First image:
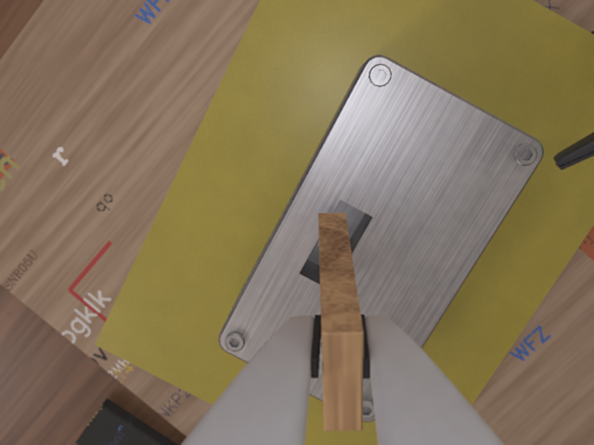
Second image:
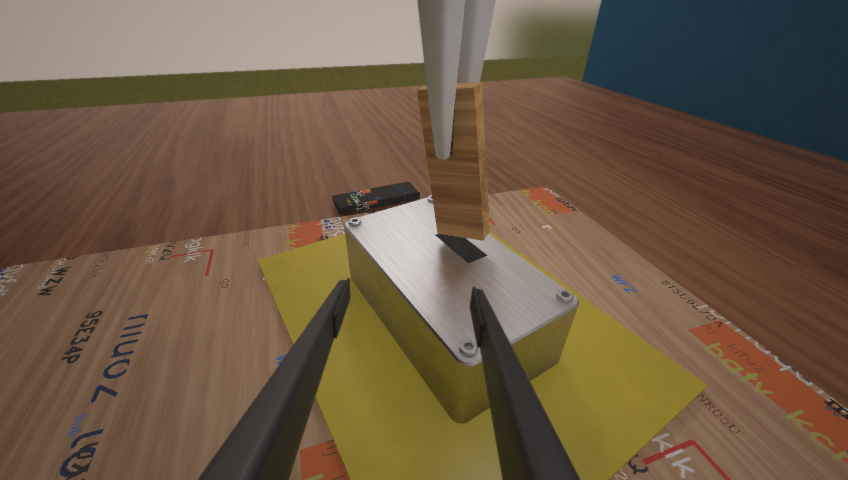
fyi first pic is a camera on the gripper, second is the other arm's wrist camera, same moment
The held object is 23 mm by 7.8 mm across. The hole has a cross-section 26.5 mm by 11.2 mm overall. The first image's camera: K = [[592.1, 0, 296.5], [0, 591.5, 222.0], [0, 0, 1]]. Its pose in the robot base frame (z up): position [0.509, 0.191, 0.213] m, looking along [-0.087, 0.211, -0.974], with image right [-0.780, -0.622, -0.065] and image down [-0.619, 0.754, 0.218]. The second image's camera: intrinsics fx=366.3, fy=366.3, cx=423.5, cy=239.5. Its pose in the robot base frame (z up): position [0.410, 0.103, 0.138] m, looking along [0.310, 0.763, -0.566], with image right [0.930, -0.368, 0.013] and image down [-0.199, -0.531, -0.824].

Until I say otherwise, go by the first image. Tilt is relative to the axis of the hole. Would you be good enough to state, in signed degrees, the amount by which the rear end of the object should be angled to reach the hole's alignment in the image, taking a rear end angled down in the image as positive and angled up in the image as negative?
-9°
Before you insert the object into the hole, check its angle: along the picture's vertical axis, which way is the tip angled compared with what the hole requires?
Up
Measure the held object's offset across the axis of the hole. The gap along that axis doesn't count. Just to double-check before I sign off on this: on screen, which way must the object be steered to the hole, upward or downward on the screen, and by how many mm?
Downward, 0.7 mm
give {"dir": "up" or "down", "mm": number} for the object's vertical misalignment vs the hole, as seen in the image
{"dir": "up", "mm": 0.7}
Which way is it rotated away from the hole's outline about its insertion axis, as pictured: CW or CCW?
CCW
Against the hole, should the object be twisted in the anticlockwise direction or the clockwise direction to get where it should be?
clockwise
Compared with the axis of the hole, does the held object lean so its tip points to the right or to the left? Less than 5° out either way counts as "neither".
neither
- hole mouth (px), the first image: (335, 245)
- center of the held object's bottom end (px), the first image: (332, 249)
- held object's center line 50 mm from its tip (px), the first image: (339, 343)
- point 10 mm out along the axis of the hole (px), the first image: (335, 254)
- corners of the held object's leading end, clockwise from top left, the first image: (318, 212), (345, 212), (345, 283), (319, 284)
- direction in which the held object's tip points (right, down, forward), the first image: [0.02, -0.37, 0.93]
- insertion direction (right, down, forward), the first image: [0.06, -0.22, 0.97]
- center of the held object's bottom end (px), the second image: (463, 233)
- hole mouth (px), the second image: (460, 244)
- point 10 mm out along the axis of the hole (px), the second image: (461, 226)
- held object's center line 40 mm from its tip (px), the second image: (455, 149)
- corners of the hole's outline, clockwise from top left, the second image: (434, 234), (453, 228), (487, 255), (468, 263)
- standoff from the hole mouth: 6.2 mm
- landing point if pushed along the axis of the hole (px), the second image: (462, 244)
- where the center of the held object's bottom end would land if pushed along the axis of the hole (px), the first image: (332, 243)
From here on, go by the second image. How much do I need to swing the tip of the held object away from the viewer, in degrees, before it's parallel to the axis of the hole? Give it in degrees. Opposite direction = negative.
1
